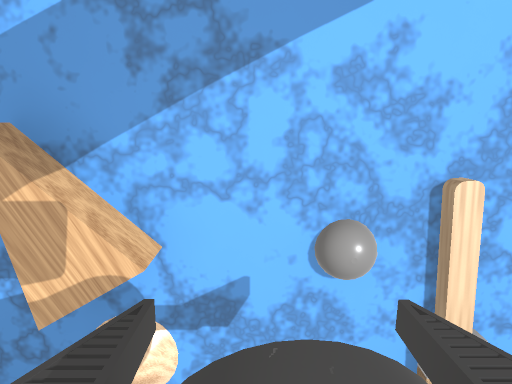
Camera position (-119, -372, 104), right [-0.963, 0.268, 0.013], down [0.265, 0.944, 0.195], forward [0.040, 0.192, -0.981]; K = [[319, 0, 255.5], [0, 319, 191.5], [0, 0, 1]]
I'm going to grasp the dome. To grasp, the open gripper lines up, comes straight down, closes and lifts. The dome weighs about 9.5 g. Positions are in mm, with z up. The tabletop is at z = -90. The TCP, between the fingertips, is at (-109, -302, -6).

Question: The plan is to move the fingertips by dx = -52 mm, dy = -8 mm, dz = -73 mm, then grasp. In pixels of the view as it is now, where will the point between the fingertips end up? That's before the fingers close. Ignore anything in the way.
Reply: (349, 209)

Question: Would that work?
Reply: No.

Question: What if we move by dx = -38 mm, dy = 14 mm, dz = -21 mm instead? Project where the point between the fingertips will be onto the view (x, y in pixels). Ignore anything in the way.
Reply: (361, 294)

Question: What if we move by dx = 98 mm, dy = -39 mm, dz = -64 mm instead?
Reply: (83, 233)

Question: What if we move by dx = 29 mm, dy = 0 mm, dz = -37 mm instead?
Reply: (215, 286)
